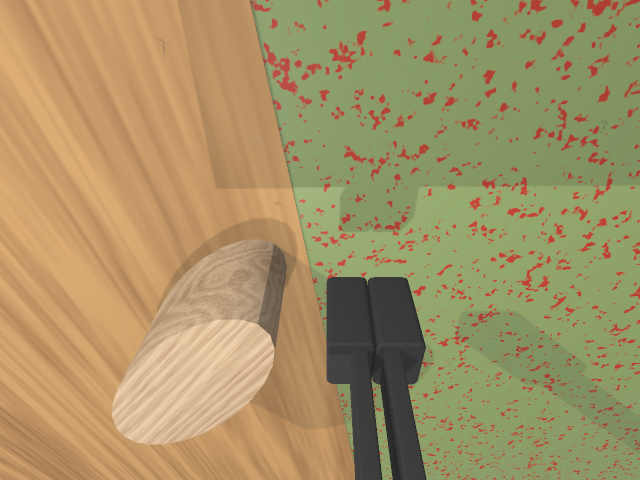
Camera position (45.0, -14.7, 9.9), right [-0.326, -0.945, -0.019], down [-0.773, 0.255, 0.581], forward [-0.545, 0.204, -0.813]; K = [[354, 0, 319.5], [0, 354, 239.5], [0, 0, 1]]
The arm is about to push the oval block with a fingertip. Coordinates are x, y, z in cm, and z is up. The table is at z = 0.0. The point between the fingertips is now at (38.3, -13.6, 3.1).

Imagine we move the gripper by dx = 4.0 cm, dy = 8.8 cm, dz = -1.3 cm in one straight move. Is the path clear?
No.

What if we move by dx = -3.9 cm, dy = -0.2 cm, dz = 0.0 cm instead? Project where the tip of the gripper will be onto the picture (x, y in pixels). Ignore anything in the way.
(400, 376)

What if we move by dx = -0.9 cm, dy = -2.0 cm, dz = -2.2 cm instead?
(426, 252)

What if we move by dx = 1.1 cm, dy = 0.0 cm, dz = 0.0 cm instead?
(354, 265)
